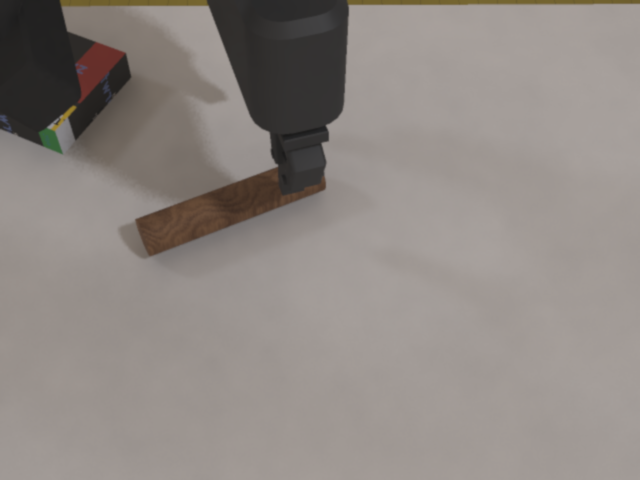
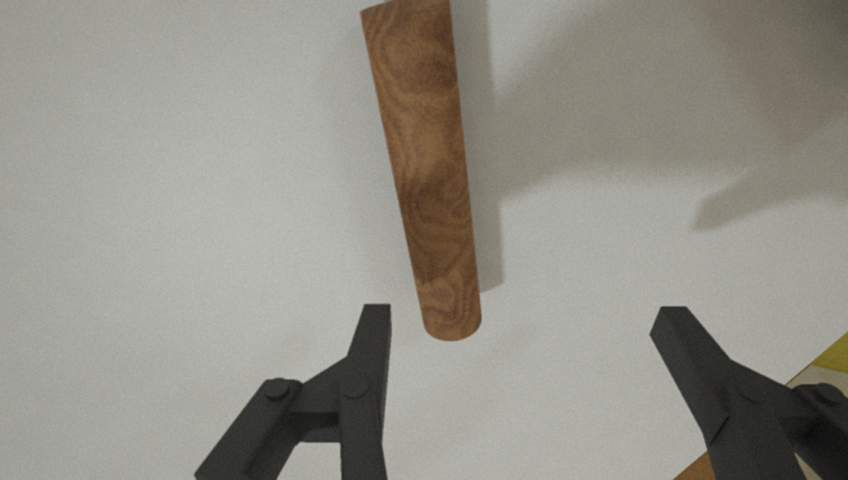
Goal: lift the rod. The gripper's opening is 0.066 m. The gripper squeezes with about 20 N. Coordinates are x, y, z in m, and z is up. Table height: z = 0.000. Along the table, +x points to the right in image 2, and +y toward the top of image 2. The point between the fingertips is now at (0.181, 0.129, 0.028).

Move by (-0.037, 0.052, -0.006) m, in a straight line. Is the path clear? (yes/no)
yes
